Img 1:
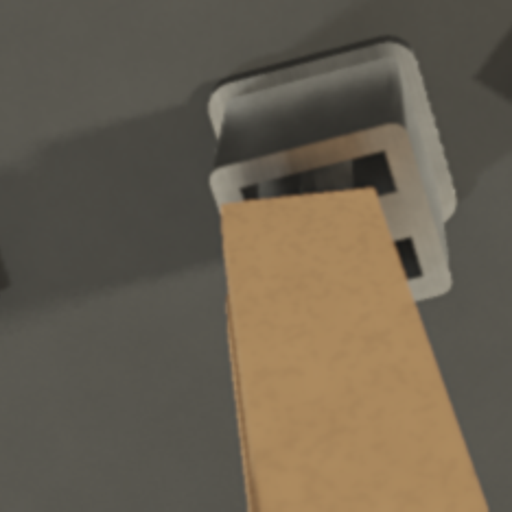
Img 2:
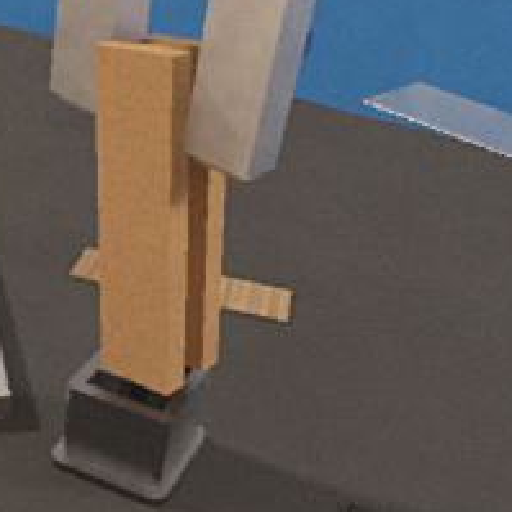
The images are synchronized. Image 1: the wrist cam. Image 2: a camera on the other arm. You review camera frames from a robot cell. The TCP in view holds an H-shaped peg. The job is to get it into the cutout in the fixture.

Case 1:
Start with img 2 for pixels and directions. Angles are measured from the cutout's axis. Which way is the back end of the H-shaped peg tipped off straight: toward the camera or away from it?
The back end is tipped away from the camera.
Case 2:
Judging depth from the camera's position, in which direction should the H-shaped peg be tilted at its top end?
Toward the camera's position
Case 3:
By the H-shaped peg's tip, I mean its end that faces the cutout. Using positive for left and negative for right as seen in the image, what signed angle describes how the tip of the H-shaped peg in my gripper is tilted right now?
-7°
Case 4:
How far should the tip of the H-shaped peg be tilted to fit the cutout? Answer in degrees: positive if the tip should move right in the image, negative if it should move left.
-7°
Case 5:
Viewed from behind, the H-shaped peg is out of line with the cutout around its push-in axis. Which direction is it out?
Clockwise
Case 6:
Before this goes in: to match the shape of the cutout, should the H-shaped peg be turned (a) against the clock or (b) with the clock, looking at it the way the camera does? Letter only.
a
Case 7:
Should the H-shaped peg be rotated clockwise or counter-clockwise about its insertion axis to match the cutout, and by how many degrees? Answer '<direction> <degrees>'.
counter-clockwise 15
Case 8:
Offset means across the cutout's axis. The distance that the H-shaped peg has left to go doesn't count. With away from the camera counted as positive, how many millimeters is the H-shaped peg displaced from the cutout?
-1 mm
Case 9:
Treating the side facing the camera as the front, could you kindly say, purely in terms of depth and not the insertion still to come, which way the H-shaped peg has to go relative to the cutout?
Toward the back
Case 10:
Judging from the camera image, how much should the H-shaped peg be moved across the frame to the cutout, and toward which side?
4 mm toward the left
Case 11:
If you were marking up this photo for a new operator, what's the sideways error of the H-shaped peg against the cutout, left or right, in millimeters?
Right, 4 mm
